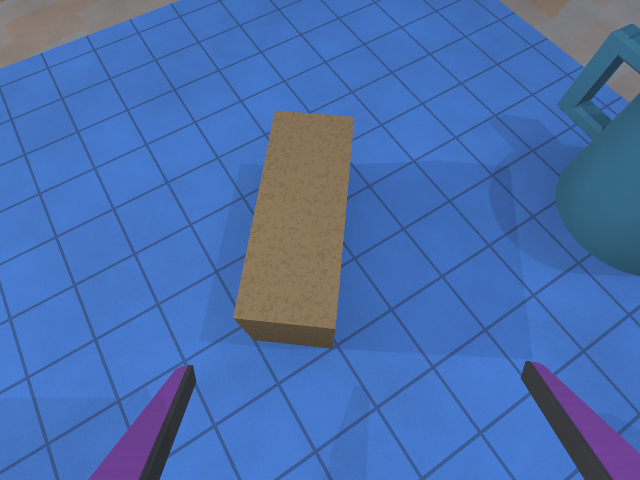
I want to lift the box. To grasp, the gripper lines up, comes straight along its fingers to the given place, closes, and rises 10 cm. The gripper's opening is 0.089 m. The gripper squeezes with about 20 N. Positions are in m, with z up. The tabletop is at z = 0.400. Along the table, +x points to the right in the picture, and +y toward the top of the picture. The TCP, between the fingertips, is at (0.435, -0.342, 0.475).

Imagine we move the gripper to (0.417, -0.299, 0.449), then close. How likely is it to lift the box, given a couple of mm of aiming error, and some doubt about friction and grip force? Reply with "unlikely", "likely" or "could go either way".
could go either way

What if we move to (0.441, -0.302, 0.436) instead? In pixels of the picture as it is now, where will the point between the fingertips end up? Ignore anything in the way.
(361, 277)

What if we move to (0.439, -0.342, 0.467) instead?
(369, 373)

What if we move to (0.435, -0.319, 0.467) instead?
(353, 297)

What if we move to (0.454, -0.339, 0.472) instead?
(425, 359)
